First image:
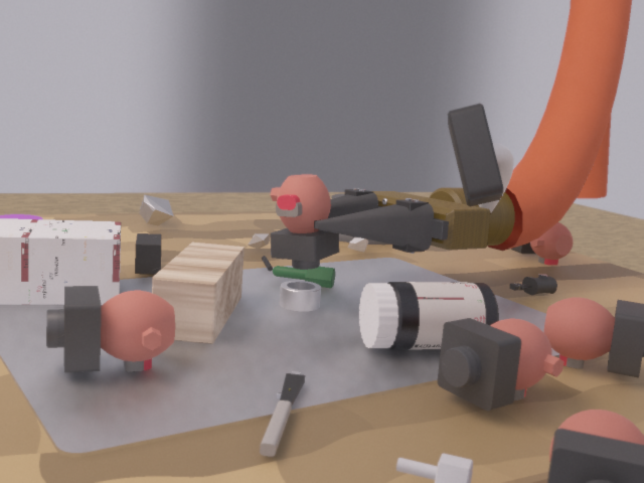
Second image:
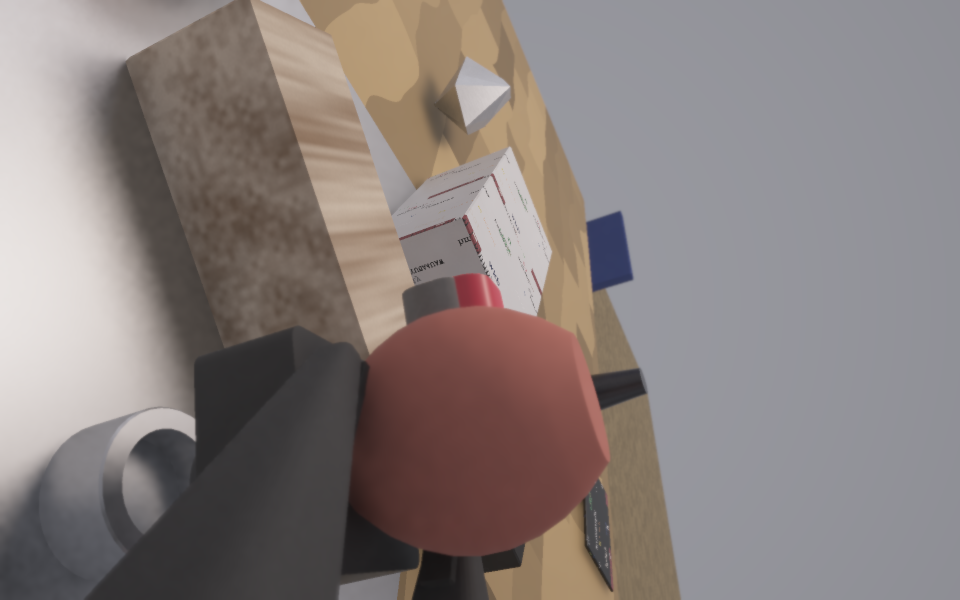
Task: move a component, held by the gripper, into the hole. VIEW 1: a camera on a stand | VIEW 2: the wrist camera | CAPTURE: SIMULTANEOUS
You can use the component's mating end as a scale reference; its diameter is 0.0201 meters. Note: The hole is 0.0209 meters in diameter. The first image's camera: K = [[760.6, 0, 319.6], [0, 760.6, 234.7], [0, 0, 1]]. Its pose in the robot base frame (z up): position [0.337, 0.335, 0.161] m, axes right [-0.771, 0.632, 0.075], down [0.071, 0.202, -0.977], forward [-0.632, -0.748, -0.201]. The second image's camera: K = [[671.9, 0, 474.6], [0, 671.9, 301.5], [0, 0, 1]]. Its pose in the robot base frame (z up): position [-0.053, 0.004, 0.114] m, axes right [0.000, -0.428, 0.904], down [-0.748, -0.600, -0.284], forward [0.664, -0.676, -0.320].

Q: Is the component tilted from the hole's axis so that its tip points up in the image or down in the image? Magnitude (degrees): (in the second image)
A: 0°
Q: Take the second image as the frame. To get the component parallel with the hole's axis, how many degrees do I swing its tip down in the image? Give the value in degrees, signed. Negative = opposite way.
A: 0
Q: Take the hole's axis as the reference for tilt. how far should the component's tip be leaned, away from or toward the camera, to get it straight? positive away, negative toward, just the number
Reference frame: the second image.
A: +6°
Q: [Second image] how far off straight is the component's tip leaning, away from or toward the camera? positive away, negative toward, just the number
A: -6°
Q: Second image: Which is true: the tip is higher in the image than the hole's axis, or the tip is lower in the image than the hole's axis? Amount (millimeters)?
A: 3 mm lower
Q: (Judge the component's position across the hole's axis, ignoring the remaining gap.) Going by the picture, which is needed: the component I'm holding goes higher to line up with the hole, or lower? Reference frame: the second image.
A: higher
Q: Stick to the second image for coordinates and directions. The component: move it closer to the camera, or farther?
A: Farther
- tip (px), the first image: (306, 266)
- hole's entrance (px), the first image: (301, 285)
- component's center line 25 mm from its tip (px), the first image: (304, 232)
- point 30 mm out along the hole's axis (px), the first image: (303, 245)
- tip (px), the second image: (227, 490)
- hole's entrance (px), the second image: (170, 484)
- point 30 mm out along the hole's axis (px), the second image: (305, 449)
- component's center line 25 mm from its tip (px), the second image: (355, 457)
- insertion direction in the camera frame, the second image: [-0.90, 0.28, 0.32]
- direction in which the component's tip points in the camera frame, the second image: [-0.94, 0.28, 0.21]
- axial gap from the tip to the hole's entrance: 14 mm
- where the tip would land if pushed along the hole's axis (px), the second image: (166, 505)
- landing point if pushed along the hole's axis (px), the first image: (304, 285)
